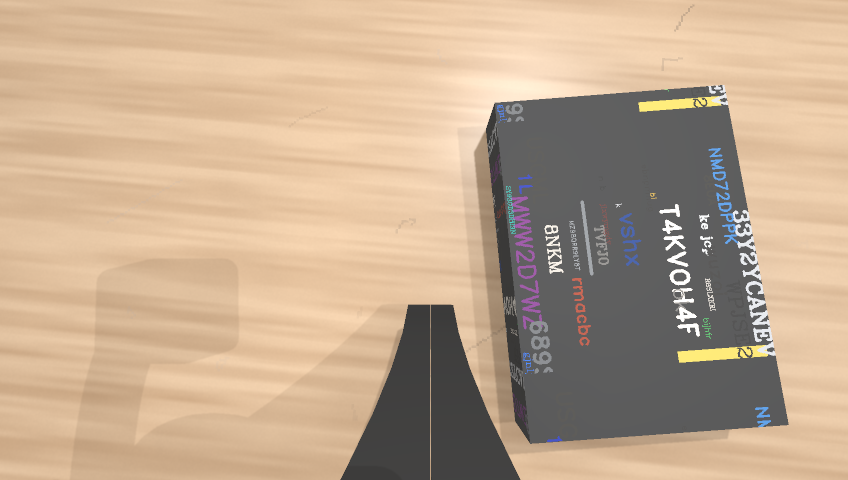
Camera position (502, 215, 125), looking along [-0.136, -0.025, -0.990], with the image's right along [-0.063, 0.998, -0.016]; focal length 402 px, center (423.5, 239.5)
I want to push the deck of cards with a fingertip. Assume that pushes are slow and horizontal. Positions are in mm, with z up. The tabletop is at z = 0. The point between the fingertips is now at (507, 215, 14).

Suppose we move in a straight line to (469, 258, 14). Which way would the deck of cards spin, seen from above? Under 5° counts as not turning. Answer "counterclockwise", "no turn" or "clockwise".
clockwise
